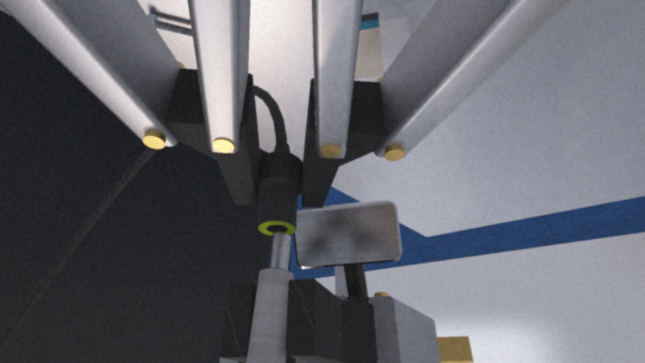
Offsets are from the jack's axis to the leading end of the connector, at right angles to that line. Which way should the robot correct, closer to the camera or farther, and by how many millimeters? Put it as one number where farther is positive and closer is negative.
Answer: +4 mm
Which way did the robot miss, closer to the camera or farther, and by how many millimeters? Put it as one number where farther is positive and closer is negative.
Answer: -4 mm
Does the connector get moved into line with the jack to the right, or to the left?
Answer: left
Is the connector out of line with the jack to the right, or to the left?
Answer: right
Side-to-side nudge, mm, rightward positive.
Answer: -1 mm
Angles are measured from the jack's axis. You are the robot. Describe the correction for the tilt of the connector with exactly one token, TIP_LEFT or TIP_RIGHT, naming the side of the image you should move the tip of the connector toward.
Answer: TIP_LEFT
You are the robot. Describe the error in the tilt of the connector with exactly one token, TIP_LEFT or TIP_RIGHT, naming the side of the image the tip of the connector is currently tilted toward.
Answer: TIP_RIGHT
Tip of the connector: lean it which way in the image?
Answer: Left
